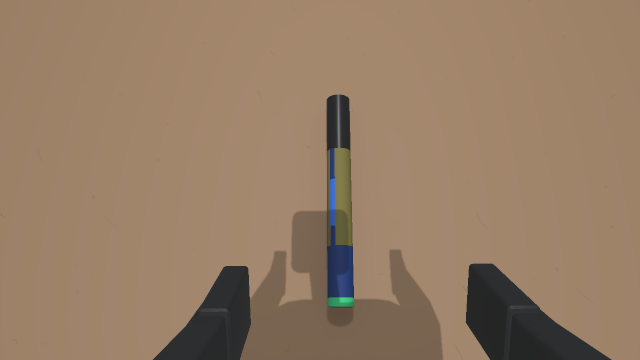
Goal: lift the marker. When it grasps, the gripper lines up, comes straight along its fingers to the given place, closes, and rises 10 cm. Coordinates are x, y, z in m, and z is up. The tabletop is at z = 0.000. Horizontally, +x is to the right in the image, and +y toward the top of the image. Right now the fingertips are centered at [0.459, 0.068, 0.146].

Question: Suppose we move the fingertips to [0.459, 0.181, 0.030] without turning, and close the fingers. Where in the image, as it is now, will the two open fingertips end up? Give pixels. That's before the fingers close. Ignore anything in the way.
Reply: [290, 124] and [386, 123]

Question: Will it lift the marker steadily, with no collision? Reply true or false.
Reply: false
